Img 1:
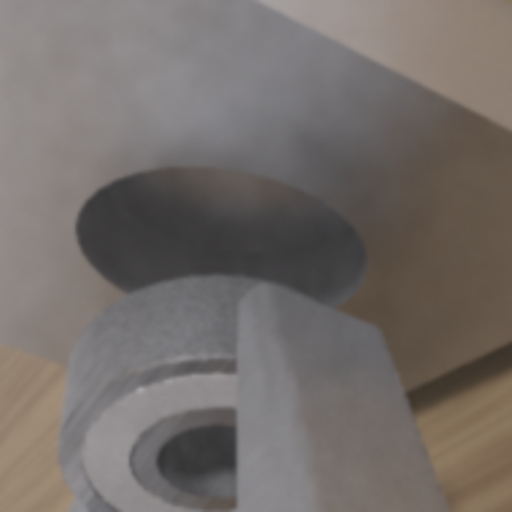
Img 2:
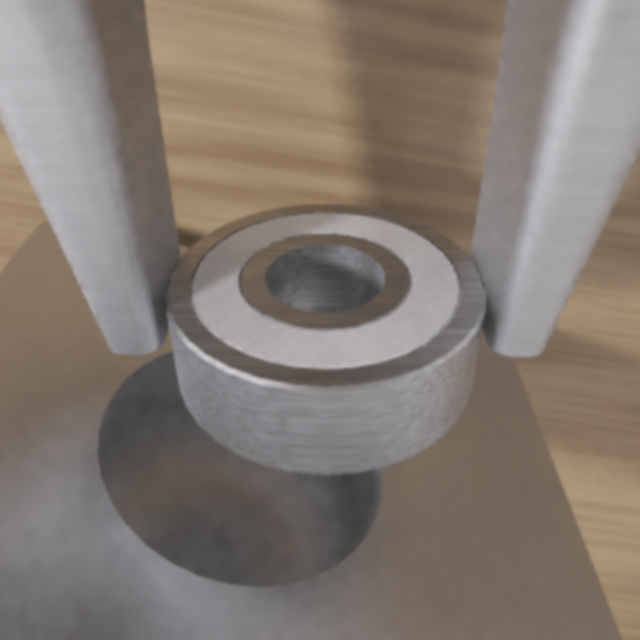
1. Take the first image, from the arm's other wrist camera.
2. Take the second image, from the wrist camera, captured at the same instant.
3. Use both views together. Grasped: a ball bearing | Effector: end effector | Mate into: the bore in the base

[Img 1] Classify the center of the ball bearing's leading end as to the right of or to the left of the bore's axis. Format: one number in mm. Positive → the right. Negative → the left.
1.7

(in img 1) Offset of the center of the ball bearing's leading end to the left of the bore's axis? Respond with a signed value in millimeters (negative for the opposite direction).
-1.7

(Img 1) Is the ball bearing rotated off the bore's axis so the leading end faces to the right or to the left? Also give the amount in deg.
Left, 7°

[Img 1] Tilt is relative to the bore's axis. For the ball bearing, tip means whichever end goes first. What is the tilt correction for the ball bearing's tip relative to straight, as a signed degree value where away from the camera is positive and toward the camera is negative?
-16°

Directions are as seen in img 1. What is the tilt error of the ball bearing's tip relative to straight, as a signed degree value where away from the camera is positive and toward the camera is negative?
+16°

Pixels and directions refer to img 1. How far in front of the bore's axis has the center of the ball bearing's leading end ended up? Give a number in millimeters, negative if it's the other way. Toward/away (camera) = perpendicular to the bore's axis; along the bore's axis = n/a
-6.7

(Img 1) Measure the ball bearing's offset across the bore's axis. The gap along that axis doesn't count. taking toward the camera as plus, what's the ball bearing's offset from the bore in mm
-6.7 mm
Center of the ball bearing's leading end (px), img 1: (216, 380)
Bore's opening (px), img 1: (219, 254)
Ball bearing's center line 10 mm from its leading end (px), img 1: (216, 460)
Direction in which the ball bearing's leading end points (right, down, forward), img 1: [-0.01, -0.62, 0.79]
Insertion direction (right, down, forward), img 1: [0.14, -0.80, 0.59]
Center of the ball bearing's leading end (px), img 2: (324, 353)
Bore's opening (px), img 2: (247, 442)
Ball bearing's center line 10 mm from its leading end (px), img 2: (324, 277)
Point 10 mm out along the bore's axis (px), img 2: (270, 379)
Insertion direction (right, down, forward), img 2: [-0.29, 0.81, 0.51]
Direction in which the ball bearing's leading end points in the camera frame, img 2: [0.01, 0.85, 0.53]
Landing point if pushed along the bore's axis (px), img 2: (295, 423)
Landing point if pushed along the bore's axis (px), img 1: (230, 287)
